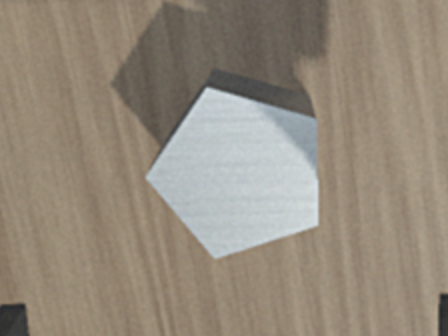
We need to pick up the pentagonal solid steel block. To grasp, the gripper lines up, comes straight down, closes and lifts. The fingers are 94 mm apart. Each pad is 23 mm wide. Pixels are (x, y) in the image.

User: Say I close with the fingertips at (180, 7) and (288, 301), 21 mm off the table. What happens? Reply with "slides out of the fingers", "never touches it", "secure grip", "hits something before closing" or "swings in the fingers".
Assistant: secure grip
